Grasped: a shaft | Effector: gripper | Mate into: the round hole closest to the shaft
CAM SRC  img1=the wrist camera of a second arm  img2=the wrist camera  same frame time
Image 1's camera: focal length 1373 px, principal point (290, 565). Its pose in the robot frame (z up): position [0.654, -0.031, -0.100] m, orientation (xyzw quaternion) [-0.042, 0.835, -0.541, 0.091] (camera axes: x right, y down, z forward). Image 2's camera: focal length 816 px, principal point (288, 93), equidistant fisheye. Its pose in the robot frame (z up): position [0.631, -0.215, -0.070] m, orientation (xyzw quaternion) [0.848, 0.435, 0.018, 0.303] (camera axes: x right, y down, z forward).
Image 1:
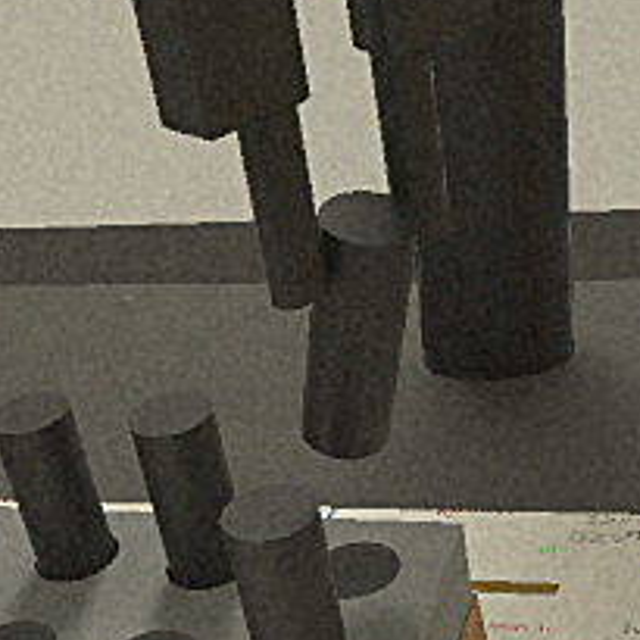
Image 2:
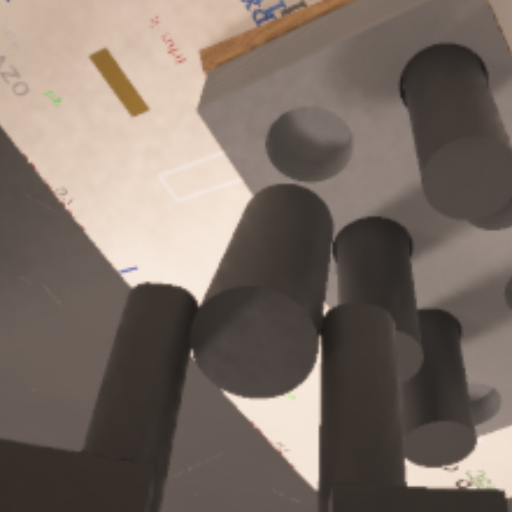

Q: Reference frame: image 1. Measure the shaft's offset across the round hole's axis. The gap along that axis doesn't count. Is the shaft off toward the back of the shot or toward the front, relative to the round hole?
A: Toward the back
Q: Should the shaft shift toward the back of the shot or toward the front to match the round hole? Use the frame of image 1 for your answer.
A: Toward the front
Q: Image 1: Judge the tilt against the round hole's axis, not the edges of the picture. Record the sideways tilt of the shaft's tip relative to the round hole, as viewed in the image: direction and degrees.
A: Left, 13°
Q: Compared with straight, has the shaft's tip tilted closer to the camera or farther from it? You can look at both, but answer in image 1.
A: Farther from the camera.
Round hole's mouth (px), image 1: (354, 569)
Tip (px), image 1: (344, 430)
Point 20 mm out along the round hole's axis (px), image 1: (340, 498)
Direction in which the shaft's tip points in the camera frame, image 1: [-0.06, 0.70, 0.71]
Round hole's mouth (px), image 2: (309, 145)
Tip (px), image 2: (287, 227)
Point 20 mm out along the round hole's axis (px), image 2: (308, 190)
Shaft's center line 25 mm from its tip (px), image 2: (273, 274)
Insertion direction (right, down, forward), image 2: [0.04, -0.45, 0.89]
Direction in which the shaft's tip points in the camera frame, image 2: [0.09, -0.18, 0.98]
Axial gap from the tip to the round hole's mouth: 35.7 mm
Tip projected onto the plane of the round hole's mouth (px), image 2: (293, 142)
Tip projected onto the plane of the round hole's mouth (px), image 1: (369, 562)
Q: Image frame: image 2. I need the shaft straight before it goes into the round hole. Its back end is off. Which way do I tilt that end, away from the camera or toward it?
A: Away from the camera.
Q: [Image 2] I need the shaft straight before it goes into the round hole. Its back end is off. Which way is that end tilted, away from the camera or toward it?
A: Toward the camera.
